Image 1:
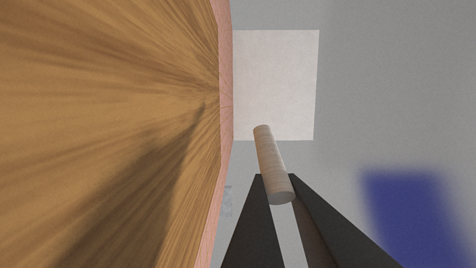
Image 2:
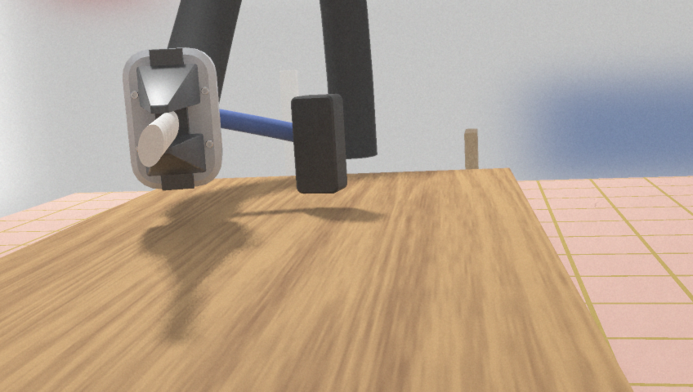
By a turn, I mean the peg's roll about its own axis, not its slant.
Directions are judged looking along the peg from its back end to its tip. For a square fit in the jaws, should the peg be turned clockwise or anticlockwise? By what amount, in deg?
clockwise, 14°
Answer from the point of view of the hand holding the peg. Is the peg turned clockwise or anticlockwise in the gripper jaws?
anticlockwise
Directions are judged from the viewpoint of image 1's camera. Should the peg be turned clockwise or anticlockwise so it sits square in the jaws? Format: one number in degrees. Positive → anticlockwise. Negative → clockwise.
-14
